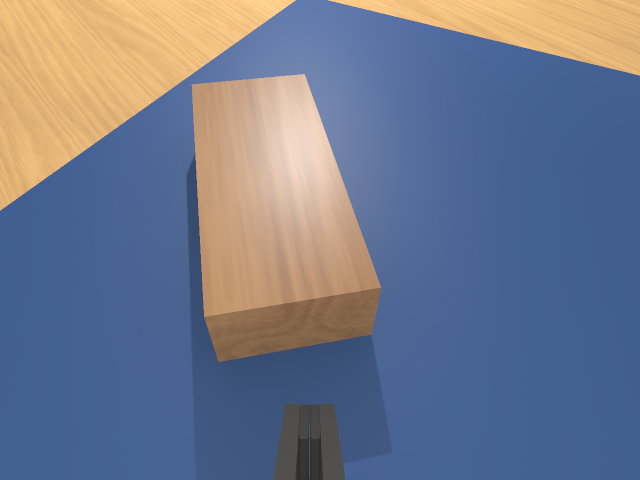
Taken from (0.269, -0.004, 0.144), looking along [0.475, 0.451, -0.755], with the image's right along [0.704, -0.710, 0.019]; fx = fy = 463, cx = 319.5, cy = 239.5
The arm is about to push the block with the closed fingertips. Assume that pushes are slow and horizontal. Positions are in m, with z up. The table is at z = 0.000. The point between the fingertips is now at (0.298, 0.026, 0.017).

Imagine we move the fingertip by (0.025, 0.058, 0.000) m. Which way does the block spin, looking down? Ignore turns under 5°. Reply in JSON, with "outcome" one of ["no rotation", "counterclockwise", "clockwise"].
{"outcome": "clockwise"}

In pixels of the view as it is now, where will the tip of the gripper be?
(243, 259)

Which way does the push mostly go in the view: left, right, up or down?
up

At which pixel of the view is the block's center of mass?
(269, 192)

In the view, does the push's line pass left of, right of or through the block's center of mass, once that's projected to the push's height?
Left of it

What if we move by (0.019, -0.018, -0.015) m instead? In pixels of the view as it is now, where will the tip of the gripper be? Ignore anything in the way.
(398, 447)
